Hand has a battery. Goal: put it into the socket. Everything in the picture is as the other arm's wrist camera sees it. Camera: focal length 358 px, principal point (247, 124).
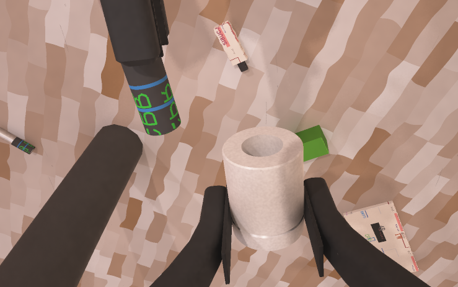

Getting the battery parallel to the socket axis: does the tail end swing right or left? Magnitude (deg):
right, 5.7°

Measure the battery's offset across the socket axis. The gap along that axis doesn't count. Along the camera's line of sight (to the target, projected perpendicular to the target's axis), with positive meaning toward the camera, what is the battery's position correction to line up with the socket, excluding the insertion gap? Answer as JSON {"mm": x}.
{"mm": 9.6}

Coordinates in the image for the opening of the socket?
(262, 145)

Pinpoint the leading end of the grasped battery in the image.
(163, 127)

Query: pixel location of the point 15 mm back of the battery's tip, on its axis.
(147, 79)

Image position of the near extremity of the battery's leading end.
(163, 135)

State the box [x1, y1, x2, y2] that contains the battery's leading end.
[146, 118, 180, 136]

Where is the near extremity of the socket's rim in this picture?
(266, 156)

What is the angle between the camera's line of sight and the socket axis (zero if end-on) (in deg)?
58.7°

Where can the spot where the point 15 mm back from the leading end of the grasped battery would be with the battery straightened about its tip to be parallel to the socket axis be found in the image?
(153, 79)

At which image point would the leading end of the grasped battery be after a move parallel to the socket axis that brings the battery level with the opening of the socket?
(167, 143)
